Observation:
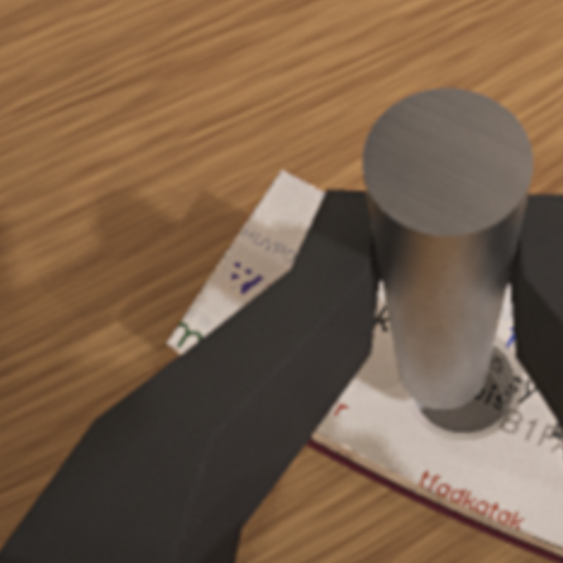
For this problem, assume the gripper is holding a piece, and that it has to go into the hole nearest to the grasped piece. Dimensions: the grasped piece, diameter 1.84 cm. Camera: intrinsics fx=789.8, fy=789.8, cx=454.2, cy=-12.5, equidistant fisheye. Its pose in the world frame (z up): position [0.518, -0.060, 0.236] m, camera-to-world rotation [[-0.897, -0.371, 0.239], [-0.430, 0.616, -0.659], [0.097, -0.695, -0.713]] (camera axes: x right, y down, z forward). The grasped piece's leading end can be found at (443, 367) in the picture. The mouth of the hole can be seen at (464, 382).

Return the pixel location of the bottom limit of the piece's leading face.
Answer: (442, 409)
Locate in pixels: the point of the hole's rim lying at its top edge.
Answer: (463, 333)
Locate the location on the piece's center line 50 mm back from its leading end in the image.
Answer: (444, 285)
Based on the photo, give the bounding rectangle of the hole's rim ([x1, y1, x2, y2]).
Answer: [411, 333, 516, 432]
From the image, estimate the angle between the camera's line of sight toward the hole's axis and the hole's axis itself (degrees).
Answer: 10°
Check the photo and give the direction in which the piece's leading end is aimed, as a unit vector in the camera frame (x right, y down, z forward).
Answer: [-0.02, 0.67, 0.74]
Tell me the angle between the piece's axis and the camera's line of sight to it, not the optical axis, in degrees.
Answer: 14°
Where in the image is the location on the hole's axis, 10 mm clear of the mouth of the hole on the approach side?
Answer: (466, 375)
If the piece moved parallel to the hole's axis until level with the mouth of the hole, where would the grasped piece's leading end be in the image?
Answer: (441, 377)
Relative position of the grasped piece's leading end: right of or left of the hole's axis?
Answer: left
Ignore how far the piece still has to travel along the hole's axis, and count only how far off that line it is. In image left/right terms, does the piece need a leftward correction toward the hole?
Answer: No
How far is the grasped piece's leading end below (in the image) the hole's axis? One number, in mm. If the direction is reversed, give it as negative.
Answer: -1
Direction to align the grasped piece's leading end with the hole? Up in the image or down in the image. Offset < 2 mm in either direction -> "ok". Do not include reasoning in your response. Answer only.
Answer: ok
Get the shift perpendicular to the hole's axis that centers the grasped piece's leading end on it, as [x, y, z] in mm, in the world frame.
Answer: [-5.0, -1.3, 0.1]
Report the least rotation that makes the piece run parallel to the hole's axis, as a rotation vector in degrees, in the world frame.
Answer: [-3, -3, 0]
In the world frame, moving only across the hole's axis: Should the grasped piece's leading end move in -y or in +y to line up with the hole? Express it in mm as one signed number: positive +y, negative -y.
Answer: -1
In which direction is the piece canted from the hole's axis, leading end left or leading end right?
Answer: right
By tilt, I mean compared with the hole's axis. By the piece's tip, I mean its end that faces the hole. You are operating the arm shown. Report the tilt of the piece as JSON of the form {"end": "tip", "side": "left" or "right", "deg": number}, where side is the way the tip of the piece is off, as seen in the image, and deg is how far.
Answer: {"end": "tip", "side": "right", "deg": 2}
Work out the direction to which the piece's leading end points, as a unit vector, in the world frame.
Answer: [-0.05, -0.07, -1.00]
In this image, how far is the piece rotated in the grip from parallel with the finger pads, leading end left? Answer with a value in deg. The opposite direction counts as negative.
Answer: 0
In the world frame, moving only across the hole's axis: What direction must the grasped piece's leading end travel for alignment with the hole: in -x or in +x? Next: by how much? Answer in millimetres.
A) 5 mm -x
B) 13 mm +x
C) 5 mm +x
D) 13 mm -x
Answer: A
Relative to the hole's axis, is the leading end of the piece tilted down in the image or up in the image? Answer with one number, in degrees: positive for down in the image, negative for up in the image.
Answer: +4
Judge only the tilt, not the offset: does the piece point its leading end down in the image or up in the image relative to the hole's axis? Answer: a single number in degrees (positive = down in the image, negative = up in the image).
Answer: +4
